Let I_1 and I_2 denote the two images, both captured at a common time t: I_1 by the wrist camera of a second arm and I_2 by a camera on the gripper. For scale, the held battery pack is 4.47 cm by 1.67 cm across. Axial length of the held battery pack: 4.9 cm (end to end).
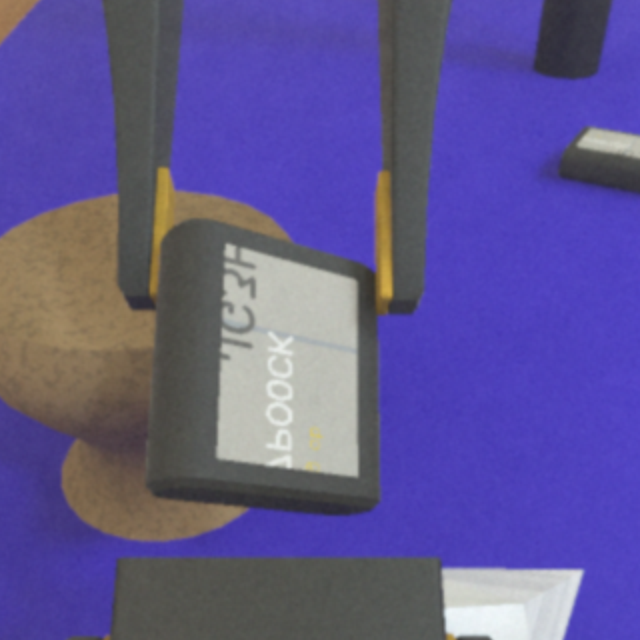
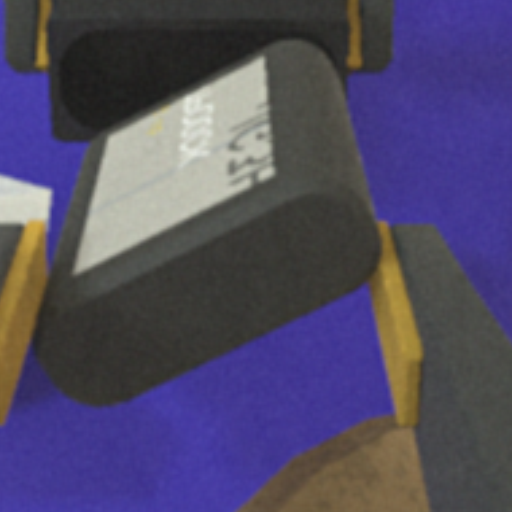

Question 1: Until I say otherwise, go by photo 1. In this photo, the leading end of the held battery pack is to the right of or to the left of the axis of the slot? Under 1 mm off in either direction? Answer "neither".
Left
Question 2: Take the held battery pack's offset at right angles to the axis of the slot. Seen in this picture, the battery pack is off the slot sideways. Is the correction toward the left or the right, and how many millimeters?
Toward the right, 2.3 mm
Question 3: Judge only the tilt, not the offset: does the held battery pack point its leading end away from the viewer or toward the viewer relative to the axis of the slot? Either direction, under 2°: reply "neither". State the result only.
Away
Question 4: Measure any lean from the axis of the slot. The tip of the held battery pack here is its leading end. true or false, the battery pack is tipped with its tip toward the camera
false
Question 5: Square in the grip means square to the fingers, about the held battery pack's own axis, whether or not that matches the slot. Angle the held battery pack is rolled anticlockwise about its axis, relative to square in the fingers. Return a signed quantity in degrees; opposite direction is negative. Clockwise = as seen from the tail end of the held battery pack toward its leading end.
29.4
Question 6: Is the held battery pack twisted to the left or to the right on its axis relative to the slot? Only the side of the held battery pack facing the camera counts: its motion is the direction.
Right
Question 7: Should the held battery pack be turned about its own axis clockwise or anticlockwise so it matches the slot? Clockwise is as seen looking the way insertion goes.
Clockwise
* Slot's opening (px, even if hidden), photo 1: [280, 572]
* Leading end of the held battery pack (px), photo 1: [267, 503]
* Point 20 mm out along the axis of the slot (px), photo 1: [280, 464]
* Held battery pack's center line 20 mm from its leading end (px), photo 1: [270, 397]
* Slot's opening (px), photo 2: [198, 82]
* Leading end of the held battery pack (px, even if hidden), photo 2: [211, 126]
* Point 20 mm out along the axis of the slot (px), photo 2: [196, 145]
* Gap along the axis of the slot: 12.9 mm
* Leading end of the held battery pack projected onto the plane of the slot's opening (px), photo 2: [212, 87]
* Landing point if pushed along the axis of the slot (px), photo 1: [266, 574]
